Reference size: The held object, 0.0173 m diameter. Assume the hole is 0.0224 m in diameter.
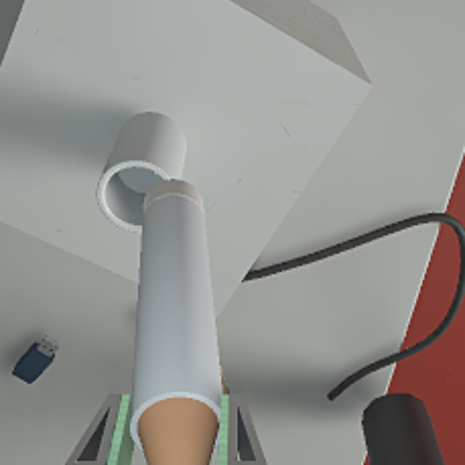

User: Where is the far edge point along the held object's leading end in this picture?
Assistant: (167, 227)
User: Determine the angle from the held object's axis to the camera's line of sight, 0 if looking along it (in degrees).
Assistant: 26.6
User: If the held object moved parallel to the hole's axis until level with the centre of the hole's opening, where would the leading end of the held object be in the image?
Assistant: (182, 158)
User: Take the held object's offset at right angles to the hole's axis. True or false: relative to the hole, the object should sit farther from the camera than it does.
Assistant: True
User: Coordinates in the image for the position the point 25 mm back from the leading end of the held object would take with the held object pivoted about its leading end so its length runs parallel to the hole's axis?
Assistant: (165, 248)
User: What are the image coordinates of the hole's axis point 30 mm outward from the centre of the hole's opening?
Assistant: (124, 241)
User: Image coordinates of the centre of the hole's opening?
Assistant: (136, 198)
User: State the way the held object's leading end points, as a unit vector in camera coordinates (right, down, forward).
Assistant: [-0.09, -0.54, 0.84]
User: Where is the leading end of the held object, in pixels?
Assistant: (173, 204)
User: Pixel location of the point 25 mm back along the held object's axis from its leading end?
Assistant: (174, 248)
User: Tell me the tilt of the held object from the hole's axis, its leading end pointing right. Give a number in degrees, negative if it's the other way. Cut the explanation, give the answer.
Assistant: -5.2
